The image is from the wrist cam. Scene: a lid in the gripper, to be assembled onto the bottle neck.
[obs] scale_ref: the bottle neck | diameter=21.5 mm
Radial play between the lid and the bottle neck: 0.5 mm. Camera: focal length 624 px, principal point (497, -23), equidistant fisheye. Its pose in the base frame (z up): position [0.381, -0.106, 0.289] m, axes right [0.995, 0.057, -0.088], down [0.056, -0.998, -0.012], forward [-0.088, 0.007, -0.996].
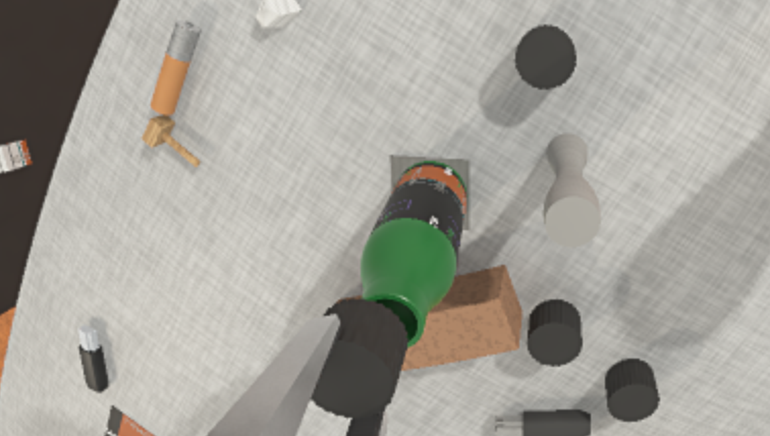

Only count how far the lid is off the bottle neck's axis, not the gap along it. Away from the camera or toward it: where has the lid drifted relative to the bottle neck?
Away from it
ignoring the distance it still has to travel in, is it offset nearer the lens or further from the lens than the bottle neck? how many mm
further from the lens, 2.6 mm
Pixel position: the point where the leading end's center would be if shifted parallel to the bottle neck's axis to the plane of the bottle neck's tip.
(368, 323)
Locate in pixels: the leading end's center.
(363, 336)
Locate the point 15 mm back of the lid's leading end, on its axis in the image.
(352, 362)
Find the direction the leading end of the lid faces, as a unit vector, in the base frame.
[-0.07, -0.02, -1.00]
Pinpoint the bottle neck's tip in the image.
(389, 323)
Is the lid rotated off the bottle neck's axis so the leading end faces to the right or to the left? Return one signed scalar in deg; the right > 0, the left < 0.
1
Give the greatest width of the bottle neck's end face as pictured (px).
68 px
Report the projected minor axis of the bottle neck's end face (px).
54 px
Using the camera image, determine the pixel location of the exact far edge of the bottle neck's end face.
(379, 348)
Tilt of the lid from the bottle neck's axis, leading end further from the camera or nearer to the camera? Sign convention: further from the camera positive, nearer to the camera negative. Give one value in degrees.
1
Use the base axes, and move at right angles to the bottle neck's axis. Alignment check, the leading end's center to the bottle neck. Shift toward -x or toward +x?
+x
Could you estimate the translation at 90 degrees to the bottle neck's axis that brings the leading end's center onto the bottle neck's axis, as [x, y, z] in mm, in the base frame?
[6.3, 0.9, -0.5]
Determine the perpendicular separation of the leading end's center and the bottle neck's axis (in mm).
6.4 mm
